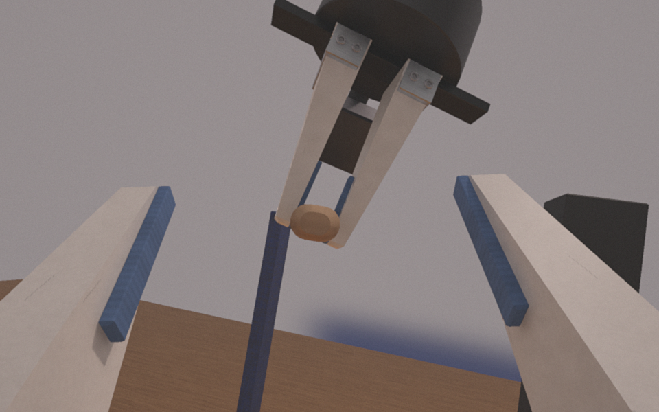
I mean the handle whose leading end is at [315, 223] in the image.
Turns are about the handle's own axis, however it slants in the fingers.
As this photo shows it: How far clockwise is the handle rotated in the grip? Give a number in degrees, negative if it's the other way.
-15
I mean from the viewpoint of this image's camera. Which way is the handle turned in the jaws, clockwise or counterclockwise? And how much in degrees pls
counterclockwise, 15°
